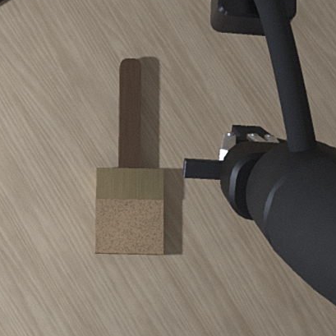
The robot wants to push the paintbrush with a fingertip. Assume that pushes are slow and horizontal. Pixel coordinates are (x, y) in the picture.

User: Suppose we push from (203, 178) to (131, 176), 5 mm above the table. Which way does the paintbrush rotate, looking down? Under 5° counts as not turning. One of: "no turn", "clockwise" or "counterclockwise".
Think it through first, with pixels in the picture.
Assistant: In the picture, it goes mostly left.
The center of mass is at (129, 177).
The push's line passes through the center of mass.
Pushing left, through the center of mass, slides it with almost no turn.
Answer: no turn
